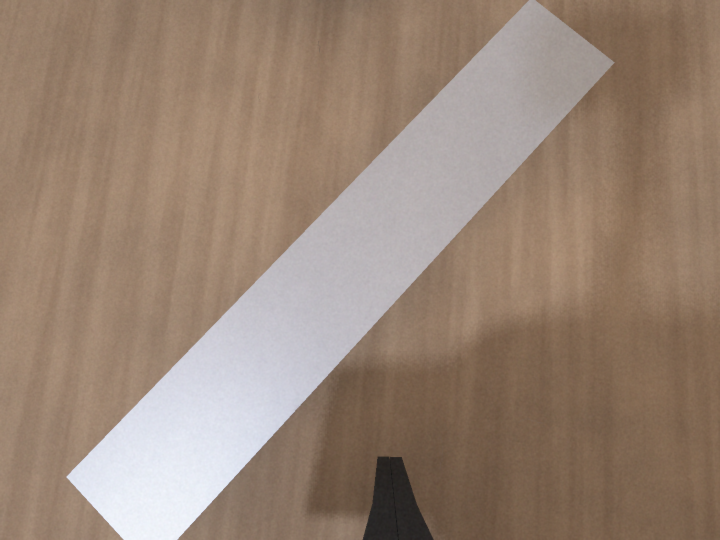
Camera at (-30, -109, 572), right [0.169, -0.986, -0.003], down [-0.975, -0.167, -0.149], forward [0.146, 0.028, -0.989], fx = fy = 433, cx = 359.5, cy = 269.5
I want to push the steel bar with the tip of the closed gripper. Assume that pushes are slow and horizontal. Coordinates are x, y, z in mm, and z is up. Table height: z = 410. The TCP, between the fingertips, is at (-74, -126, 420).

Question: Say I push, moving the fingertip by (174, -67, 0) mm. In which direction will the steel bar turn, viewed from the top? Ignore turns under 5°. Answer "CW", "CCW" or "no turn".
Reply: no turn
